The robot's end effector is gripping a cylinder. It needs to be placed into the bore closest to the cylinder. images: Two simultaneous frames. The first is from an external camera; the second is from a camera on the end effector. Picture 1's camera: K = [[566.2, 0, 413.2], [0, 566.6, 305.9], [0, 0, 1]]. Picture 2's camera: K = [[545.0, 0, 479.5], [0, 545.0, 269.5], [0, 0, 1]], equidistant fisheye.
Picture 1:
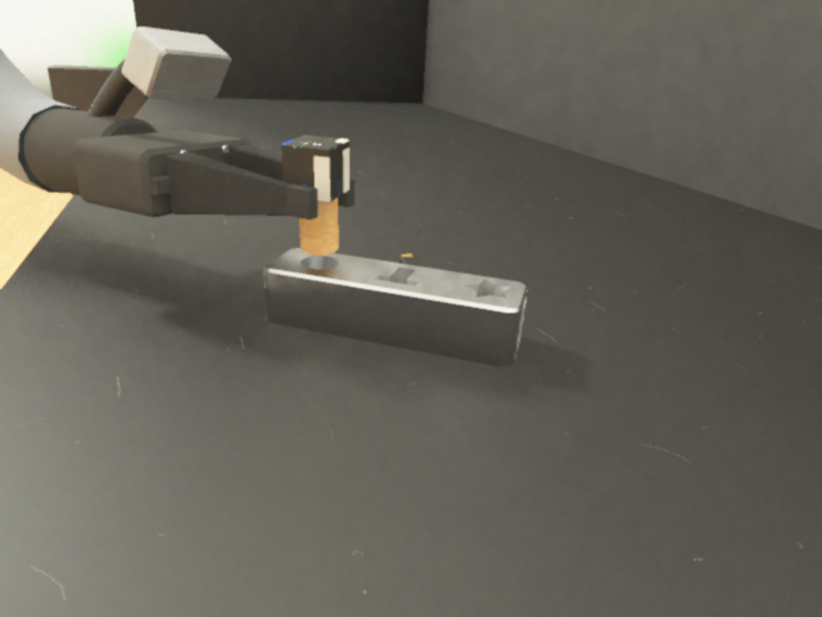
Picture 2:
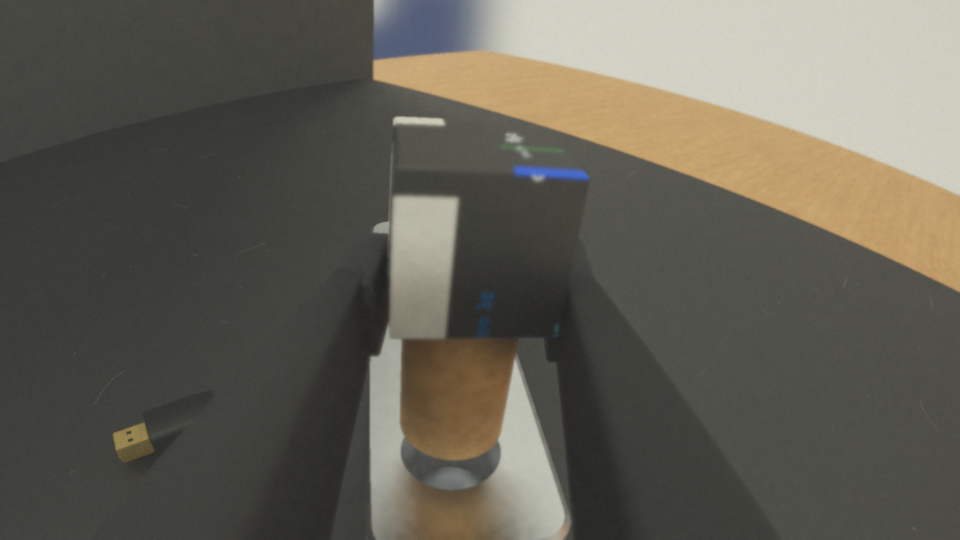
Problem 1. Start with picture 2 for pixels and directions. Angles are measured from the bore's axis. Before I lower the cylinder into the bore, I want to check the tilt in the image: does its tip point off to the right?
No
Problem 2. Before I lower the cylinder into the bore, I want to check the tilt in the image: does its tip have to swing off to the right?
Yes
